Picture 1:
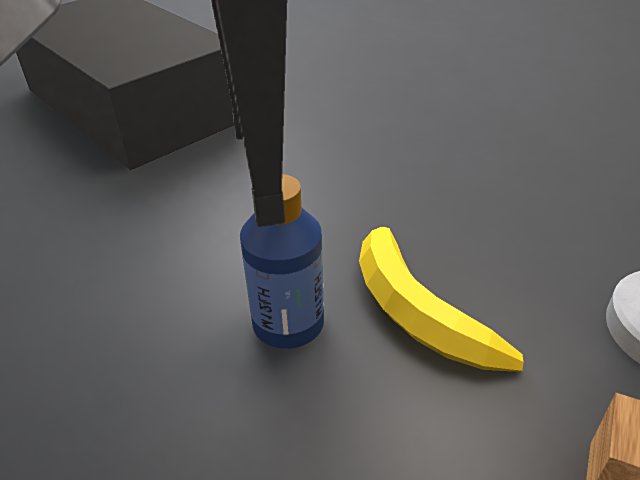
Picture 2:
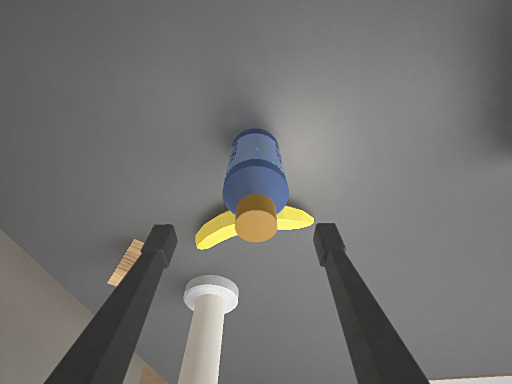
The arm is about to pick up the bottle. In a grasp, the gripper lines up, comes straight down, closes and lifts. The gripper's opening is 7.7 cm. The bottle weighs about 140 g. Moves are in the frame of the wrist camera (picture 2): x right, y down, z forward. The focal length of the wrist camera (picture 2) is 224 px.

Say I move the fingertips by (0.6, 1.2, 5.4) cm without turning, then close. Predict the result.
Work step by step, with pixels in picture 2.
Open fingertips: (207, 235) and (303, 234)
Their height above the table: 9.5 cm
Way in: clear.
Between the pads: nothing. They close 0.8 cm to the side of it.
Answer: The fingers miss it, and close on air.
